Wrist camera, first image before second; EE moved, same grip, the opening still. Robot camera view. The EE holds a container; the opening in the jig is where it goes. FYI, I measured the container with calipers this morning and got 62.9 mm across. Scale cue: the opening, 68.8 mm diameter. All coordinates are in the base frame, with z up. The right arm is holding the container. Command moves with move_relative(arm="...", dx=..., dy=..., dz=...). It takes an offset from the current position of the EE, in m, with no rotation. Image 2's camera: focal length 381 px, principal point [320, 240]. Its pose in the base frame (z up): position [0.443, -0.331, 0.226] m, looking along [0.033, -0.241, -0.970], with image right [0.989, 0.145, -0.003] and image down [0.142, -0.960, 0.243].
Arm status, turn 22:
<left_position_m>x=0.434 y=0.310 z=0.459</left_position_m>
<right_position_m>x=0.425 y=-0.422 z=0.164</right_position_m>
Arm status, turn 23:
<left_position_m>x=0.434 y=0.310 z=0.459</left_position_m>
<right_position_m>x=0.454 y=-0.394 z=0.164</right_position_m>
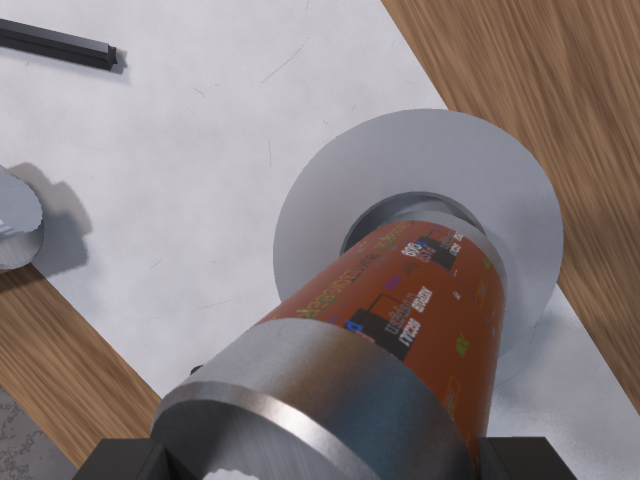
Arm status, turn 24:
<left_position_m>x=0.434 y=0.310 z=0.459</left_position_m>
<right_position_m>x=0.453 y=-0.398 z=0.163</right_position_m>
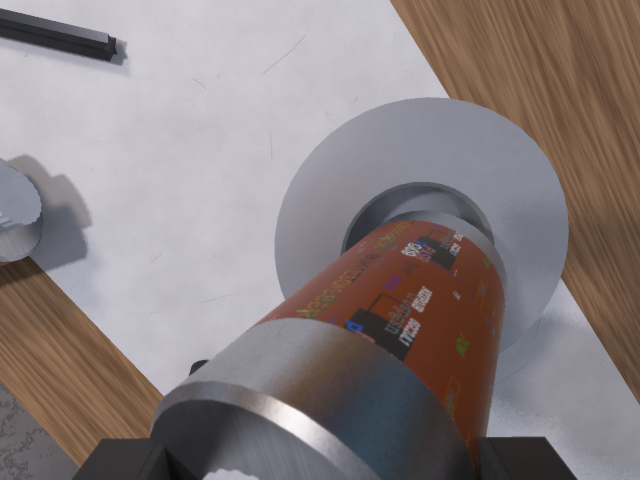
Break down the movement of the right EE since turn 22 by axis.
x=0.028 y=0.024 z=-0.001
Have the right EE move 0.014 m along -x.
move_relative(arm="right", dx=-0.014, dy=0.000, dz=0.000)
